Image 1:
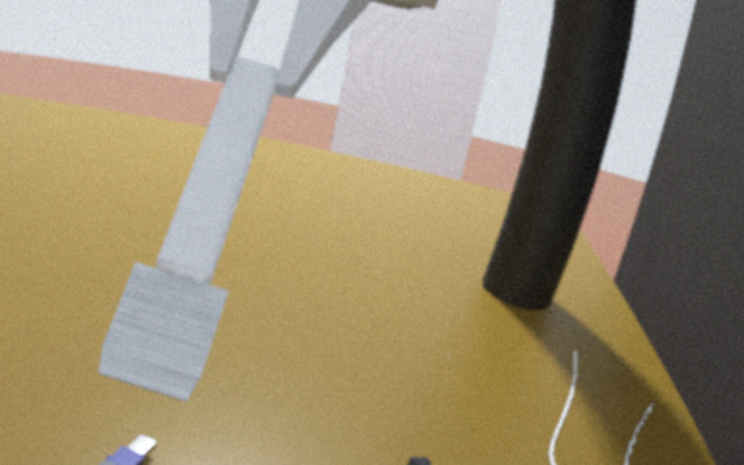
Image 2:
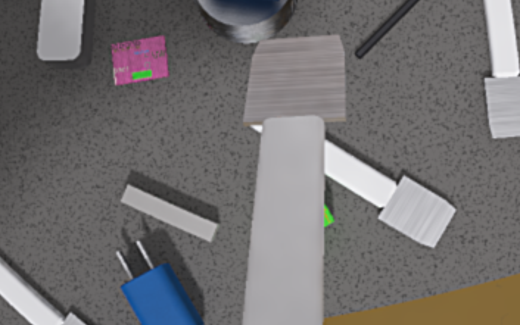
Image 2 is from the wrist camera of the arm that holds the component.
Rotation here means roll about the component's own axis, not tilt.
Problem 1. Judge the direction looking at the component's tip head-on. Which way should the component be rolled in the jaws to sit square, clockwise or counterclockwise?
counterclockwise
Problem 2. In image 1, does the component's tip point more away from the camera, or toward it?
toward
